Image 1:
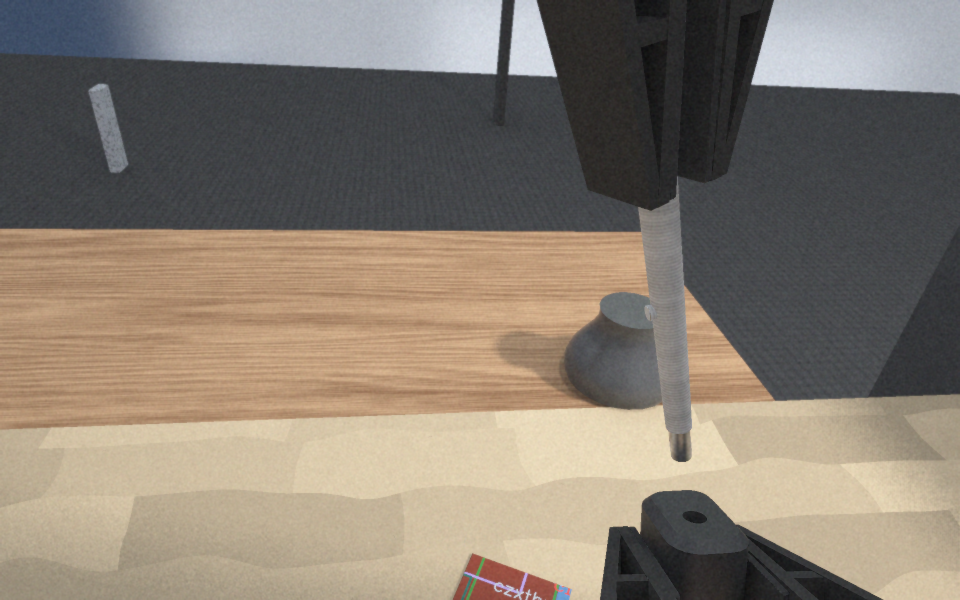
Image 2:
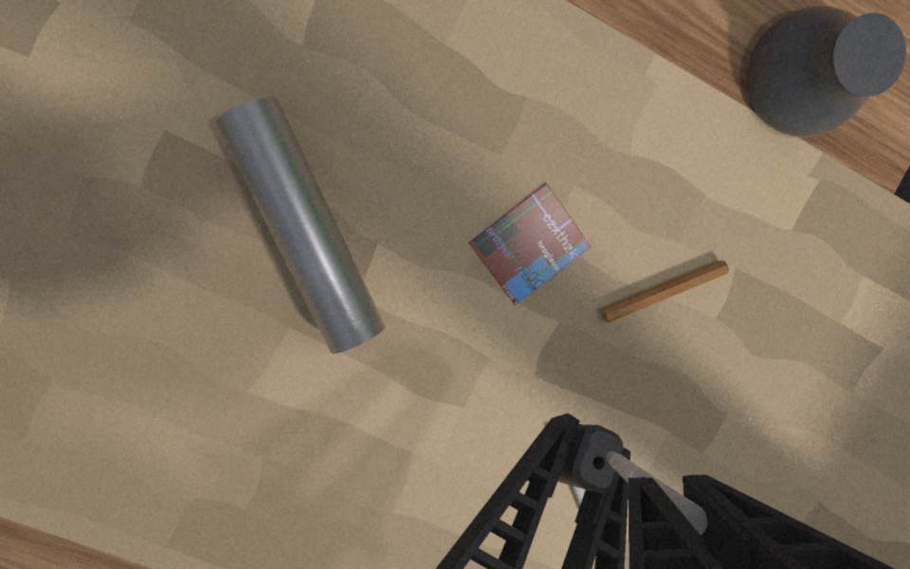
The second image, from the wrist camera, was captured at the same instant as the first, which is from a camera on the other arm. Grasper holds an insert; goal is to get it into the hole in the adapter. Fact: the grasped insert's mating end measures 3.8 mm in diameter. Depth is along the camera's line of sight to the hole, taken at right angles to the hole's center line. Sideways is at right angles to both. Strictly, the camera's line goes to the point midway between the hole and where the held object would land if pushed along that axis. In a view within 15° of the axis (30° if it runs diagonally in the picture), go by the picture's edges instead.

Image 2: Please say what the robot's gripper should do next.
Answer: Tilt the insert's back end 9° toward the top of the picture and 16° further from the camera, pivoting on its tip. Shift the insert 2.2 mm toward the bottom of the picture and 2.1 mm further from the camera. Then guide it straight in.
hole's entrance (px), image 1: (694, 517)
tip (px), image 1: (681, 455)
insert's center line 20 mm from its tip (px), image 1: (673, 363)
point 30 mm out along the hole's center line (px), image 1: (706, 361)
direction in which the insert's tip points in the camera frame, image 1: [0.21, 0.89, 0.41]
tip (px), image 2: (612, 457)
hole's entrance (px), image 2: (598, 462)
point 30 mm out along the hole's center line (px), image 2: (653, 472)
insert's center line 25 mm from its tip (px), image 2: (634, 475)
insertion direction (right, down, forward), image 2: [-0.26, 0.20, 0.94]
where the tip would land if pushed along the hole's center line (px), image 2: (593, 454)
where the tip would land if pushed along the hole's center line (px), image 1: (677, 513)
